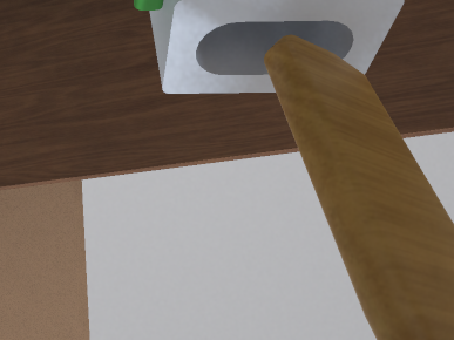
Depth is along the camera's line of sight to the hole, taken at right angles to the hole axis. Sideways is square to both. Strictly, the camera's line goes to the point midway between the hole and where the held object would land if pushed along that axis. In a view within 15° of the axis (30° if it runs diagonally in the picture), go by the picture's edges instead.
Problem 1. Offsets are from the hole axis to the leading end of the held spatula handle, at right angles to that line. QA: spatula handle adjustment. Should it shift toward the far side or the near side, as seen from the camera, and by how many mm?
Near side, 2.6 mm
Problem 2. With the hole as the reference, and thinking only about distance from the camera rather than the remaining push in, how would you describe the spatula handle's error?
Further from the camera than the target
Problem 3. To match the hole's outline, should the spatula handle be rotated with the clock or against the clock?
against
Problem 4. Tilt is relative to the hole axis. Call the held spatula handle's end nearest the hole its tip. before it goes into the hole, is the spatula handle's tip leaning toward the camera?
no
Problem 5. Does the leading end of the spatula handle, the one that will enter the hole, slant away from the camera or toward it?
away
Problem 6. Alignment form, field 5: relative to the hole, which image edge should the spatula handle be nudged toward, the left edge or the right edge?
Left edge
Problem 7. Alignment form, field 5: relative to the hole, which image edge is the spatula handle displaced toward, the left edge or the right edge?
Right edge
